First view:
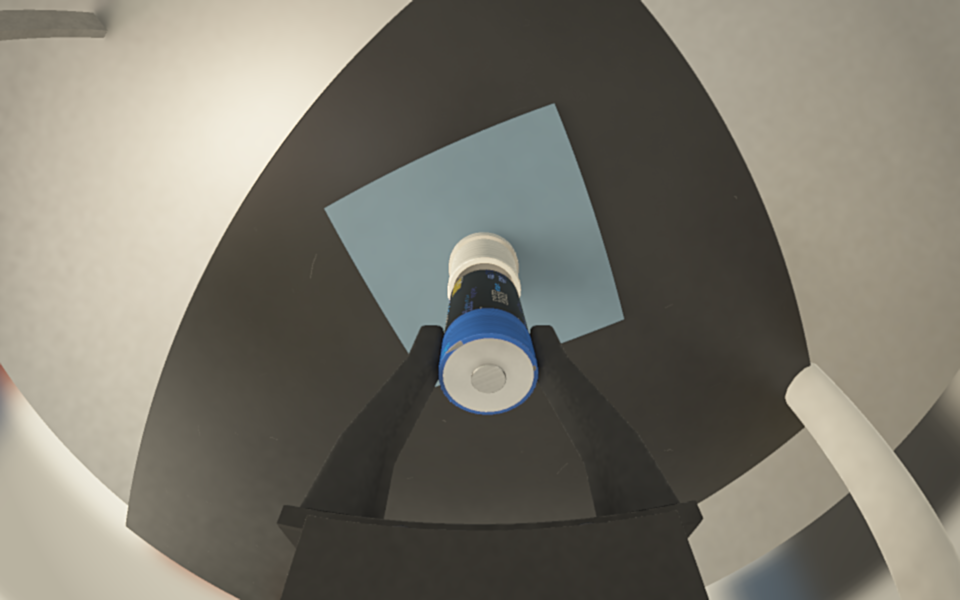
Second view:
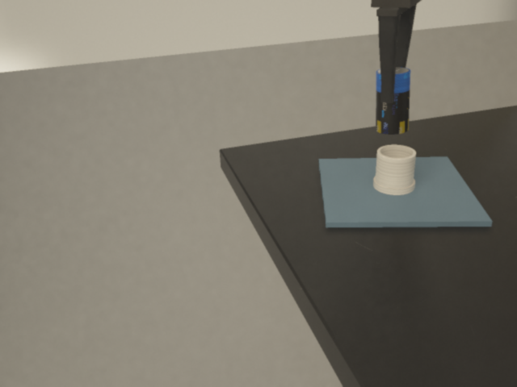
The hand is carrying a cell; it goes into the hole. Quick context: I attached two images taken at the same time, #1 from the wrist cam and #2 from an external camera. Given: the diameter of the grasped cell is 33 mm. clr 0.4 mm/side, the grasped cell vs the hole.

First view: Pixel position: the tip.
(484, 301)
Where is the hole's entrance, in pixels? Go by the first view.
(484, 292)
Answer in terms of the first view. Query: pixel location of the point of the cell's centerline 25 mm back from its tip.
(485, 326)
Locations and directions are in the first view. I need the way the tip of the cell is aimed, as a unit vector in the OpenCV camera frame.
[-0.01, -0.40, 0.92]
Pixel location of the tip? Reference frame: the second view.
(392, 129)
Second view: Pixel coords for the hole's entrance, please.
(396, 151)
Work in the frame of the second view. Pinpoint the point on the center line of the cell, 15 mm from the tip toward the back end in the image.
(392, 115)
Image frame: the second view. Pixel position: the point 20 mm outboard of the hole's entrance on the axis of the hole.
(397, 133)
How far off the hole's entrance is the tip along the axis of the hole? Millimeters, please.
23.9 mm
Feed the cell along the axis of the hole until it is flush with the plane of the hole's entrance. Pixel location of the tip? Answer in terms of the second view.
(390, 150)
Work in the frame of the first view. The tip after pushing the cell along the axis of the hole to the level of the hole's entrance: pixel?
(484, 281)
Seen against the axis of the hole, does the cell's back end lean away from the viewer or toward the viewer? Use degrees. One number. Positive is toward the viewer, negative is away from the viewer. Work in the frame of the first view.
3
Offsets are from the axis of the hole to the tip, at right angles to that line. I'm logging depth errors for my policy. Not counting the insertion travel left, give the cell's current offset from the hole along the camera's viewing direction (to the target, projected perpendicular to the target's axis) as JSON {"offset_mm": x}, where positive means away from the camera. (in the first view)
{"offset_mm": -6.3}
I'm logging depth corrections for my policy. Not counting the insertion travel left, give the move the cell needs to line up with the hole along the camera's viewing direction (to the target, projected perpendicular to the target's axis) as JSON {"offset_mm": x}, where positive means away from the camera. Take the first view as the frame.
{"offset_mm": 6.3}
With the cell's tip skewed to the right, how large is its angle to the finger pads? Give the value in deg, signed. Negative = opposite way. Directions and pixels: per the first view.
-1
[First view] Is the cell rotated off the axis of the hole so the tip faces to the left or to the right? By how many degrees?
1 deg left
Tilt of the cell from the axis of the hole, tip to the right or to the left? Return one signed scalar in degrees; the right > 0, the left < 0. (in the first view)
-1
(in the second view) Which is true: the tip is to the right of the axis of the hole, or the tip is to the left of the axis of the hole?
left
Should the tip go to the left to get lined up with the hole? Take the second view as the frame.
no
